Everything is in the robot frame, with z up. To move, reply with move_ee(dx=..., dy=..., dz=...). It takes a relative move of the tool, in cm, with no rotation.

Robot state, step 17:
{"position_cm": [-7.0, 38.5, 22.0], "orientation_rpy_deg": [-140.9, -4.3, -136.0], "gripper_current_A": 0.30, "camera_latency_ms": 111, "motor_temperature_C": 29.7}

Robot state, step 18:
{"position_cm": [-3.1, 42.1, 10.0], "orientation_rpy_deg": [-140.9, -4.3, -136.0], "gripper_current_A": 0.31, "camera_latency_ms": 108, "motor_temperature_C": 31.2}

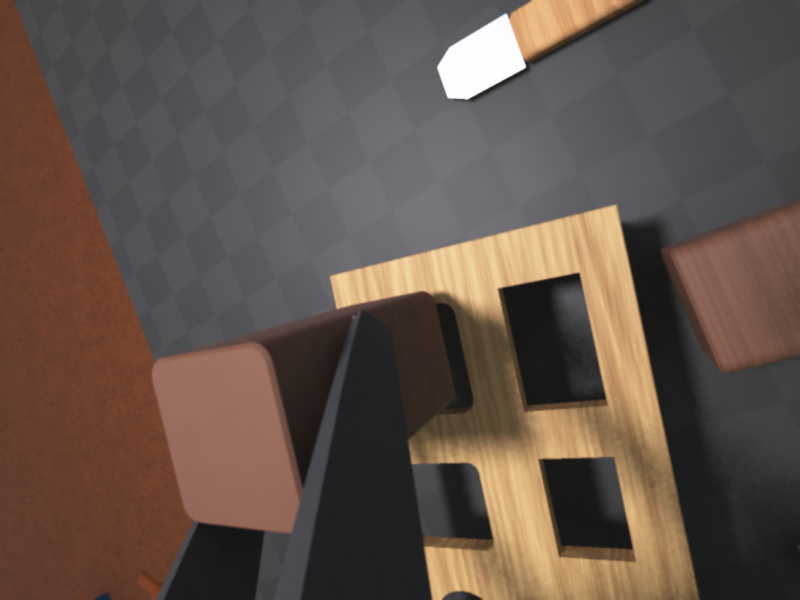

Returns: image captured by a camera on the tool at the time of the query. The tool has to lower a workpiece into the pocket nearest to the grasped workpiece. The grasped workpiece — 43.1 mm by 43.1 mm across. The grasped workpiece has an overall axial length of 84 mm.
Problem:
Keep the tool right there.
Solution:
move_ee(dx=0.0, dy=0.0, dz=0.0)
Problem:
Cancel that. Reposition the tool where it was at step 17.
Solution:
move_ee(dx=-3.9, dy=-3.6, dz=12.0)
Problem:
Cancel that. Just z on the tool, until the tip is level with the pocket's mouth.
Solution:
move_ee(dx=0.0, dy=0.0, dz=-0.9)
